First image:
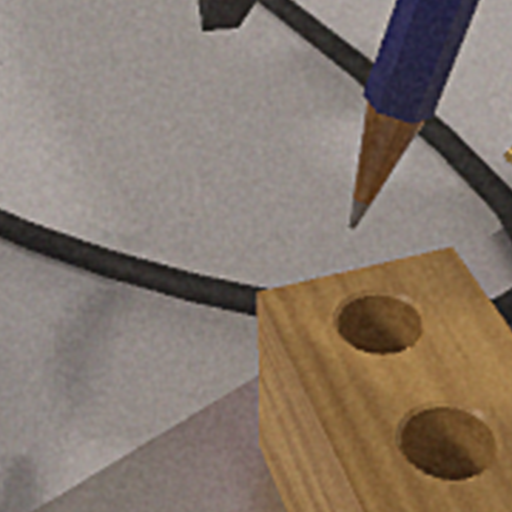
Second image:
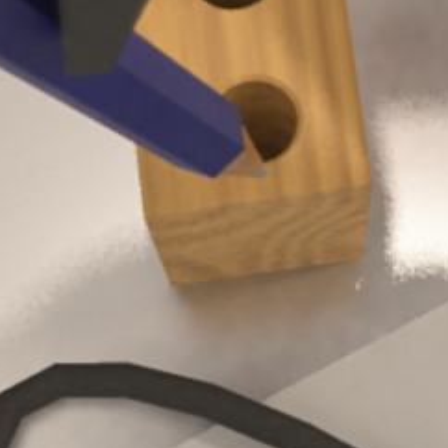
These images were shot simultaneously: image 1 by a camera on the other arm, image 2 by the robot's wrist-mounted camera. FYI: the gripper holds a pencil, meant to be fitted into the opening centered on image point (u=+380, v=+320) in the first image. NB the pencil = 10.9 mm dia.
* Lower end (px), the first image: (352, 227)
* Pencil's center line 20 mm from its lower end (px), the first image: (394, 114)
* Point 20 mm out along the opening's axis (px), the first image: (389, 223)
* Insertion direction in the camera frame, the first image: [0.07, 0.70, 0.71]
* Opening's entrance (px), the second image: (253, 120)
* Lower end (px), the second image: (263, 173)
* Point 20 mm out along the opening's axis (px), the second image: (246, 65)
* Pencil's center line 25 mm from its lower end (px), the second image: (197, 131)
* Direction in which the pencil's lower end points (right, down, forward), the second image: [0.44, 0.05, 0.90]
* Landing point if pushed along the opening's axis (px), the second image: (266, 196)
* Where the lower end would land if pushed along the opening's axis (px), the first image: (349, 272)

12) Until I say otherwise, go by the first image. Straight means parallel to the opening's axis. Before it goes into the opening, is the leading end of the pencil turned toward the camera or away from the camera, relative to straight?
toward

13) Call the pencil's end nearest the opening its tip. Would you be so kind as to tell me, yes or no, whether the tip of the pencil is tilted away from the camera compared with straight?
No

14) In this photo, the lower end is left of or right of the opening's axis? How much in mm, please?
6 mm left

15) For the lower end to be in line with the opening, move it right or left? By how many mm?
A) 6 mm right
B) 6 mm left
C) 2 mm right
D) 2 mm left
A

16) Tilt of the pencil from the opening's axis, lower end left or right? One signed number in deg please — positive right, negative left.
-15

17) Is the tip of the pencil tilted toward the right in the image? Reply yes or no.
no

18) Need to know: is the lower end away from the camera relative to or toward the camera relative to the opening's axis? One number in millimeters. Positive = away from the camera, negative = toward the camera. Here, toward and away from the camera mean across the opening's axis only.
11

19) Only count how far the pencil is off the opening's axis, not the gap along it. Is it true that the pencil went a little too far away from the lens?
Yes

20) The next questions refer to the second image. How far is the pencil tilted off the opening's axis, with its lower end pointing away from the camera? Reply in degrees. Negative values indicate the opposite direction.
4

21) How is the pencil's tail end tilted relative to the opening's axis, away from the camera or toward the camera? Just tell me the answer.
Toward
